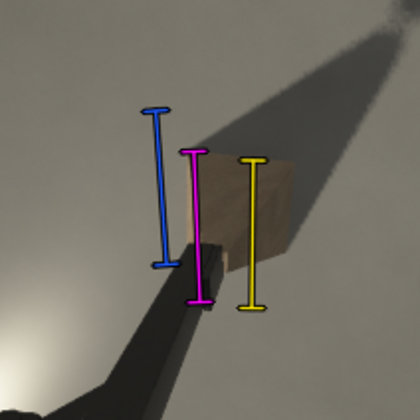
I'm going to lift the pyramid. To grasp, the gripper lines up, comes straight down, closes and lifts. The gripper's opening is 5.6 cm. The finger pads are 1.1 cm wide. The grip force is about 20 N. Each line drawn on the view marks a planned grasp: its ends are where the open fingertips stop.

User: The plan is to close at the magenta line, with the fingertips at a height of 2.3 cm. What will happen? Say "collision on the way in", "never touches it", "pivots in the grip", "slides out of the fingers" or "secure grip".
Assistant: secure grip
